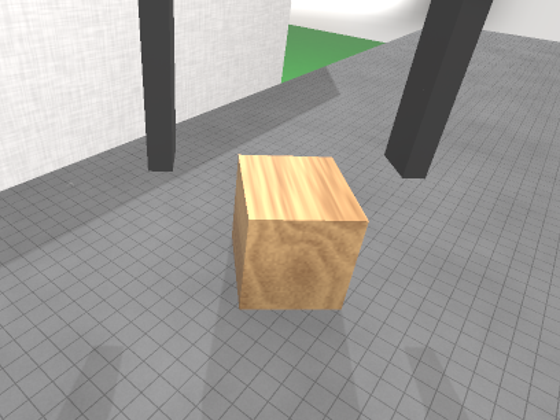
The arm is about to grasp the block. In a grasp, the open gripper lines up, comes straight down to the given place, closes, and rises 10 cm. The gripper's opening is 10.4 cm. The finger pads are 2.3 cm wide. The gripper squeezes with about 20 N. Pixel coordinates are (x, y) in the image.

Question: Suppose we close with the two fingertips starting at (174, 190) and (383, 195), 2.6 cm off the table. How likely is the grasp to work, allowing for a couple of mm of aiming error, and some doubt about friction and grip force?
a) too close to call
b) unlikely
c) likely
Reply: c
